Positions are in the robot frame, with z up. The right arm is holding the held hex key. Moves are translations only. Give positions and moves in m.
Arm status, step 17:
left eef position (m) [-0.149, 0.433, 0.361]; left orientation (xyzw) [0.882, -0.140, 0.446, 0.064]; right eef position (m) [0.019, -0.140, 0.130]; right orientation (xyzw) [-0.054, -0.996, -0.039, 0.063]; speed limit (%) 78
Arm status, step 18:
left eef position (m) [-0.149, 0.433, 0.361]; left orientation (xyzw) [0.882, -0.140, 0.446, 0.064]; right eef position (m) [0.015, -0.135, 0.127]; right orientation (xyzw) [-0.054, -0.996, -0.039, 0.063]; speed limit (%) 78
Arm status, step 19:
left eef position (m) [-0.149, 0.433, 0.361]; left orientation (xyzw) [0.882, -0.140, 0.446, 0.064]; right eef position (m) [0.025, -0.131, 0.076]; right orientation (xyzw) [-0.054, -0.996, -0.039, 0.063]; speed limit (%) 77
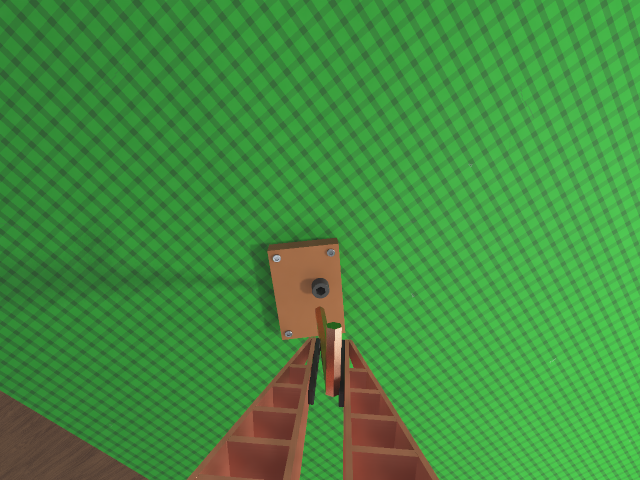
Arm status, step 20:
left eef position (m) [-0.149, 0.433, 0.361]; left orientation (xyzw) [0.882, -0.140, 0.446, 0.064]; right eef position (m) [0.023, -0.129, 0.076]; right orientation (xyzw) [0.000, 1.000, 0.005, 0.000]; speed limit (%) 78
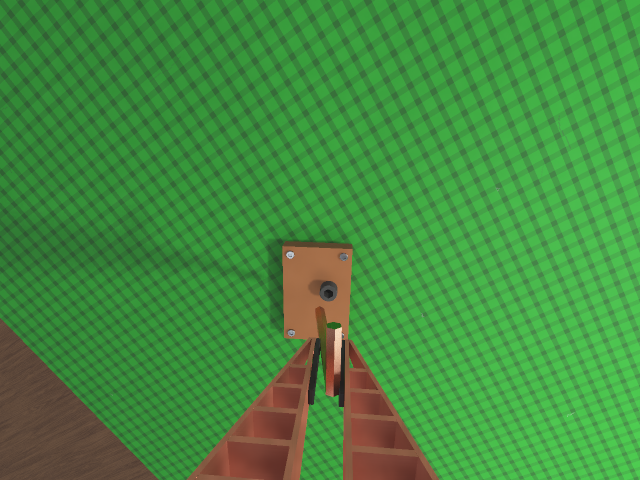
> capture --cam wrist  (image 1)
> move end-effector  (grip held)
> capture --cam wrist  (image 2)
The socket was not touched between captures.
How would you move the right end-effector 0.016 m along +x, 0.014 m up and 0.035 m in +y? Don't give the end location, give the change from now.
[0.016, 0.035, 0.014]

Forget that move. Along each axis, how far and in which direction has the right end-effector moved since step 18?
[0.008, 0.006, -0.051]

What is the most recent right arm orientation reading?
[0.000, 1.000, 0.005, 0.000]
